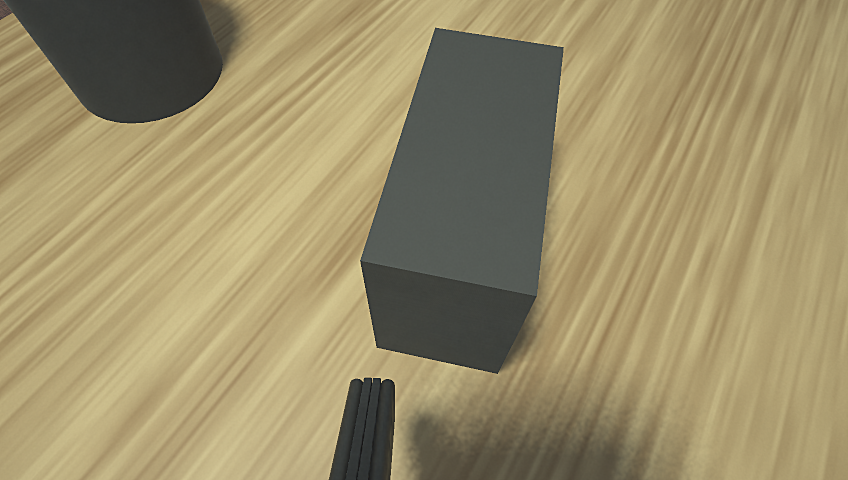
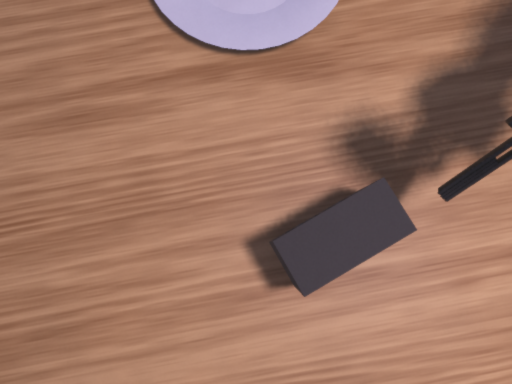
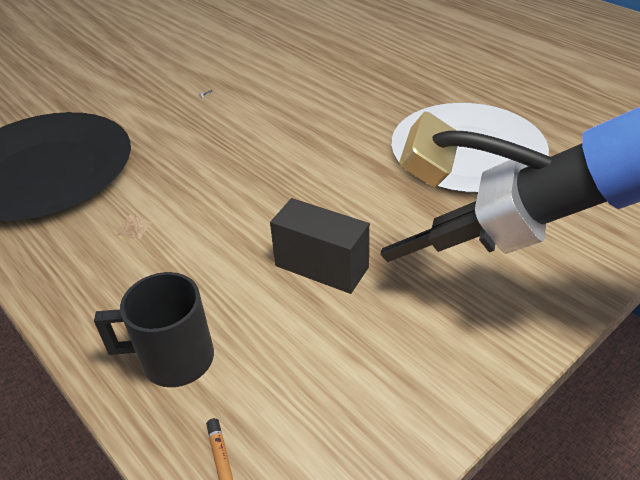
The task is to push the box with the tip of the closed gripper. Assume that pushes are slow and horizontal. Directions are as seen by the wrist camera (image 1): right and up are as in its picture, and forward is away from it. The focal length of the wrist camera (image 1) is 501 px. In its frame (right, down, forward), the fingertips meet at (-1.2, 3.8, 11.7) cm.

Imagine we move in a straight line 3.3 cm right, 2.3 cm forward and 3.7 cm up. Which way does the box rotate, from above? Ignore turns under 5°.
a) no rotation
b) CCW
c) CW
b
